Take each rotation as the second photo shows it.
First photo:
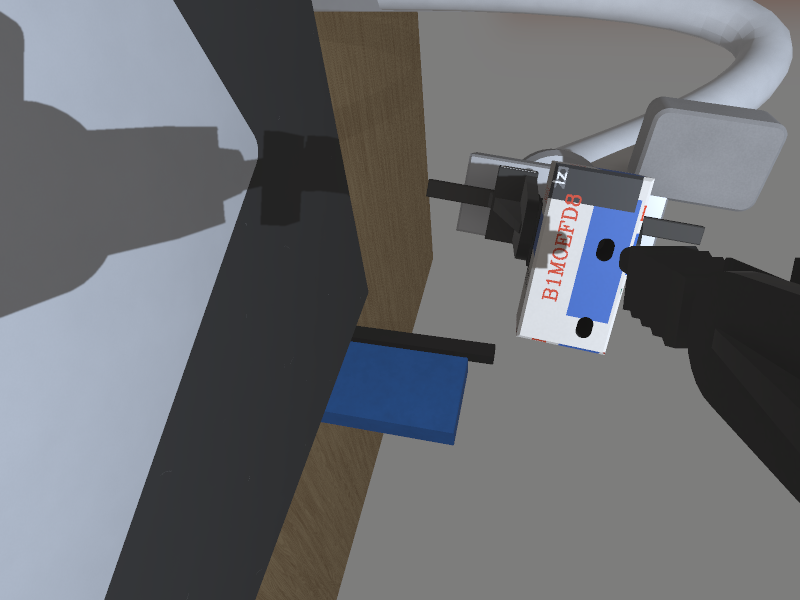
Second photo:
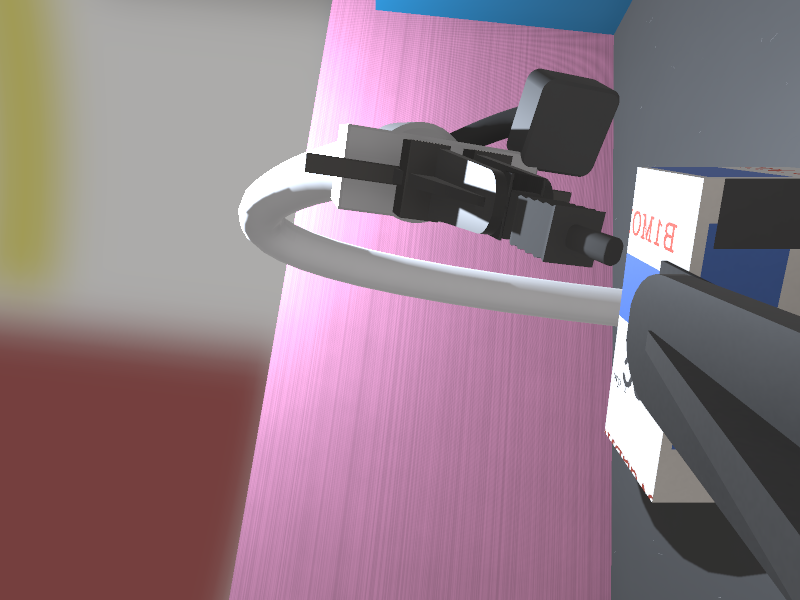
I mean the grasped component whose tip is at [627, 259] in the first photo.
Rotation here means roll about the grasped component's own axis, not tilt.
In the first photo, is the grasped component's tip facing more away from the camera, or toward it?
away
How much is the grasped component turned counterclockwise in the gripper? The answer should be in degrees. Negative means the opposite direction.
0
